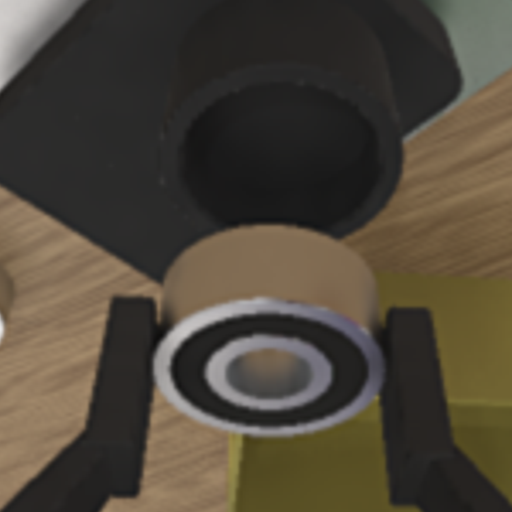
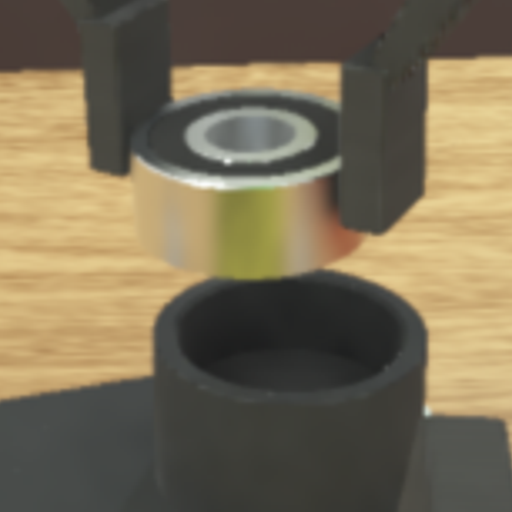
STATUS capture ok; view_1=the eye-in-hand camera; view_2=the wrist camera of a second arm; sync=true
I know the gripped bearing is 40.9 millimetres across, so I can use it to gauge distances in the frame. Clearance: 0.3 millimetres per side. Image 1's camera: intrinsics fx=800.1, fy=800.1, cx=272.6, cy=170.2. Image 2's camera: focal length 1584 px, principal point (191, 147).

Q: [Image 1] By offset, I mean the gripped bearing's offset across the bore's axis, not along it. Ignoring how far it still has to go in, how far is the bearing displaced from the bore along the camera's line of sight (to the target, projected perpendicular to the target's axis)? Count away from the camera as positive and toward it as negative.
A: +10.6 mm
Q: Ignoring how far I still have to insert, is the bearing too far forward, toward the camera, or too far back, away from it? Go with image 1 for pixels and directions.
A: It's too far back.
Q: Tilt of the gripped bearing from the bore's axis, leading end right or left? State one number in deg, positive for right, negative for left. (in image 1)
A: 0.9
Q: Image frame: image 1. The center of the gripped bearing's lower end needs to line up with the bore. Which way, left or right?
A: right
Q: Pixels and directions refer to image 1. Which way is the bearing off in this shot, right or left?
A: It's off to the left.
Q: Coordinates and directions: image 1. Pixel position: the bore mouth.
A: (281, 168)
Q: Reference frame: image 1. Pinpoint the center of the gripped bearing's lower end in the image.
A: (270, 300)
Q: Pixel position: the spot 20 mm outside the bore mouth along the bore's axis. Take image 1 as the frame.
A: (282, 237)
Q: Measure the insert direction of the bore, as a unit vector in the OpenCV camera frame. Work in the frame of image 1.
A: [-0.01, -0.65, 0.76]
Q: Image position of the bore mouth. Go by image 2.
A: (289, 329)
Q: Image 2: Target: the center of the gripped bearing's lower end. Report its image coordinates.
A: (252, 221)
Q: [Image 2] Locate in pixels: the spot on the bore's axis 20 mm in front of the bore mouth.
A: (291, 232)
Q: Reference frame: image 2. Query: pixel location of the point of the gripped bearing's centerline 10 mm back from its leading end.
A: (251, 168)
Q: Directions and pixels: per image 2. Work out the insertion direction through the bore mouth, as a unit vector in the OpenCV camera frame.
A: [0.01, 0.92, 0.40]
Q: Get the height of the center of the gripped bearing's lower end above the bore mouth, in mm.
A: 26.3
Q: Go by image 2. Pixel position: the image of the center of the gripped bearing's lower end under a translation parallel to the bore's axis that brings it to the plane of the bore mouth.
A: (252, 352)
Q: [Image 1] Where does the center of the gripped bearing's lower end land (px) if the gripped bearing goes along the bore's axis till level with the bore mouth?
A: (269, 206)
